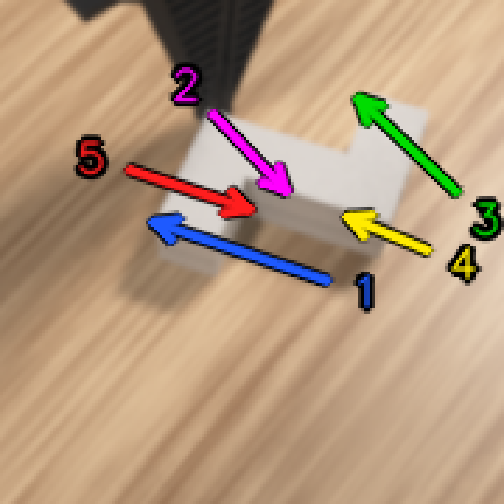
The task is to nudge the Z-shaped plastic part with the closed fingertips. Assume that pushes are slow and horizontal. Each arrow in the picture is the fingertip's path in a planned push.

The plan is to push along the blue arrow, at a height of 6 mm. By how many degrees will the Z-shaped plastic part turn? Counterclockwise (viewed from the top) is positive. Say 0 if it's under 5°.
-33
